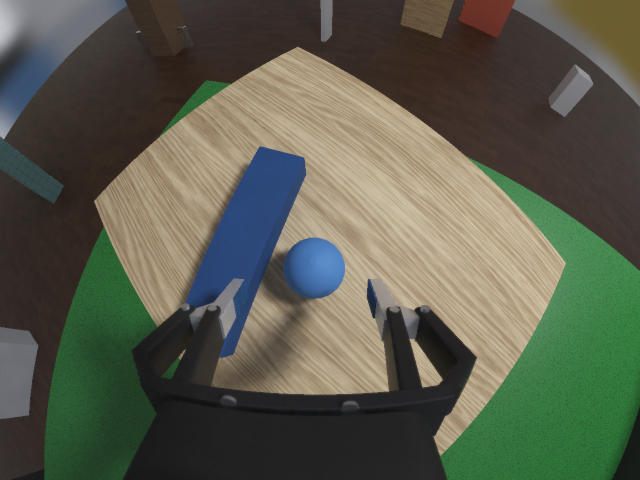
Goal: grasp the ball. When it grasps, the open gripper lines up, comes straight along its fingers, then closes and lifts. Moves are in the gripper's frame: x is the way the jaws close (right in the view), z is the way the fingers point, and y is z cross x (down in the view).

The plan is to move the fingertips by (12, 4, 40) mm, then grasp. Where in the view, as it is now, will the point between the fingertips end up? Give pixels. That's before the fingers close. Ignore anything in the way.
(325, 268)

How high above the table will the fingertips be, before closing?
27 mm

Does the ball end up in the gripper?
Yes.

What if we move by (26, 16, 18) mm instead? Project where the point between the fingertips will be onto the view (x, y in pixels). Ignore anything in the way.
(346, 296)

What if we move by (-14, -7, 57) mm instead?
(291, 247)

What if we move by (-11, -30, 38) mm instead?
(292, 224)

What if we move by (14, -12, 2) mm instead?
(329, 268)
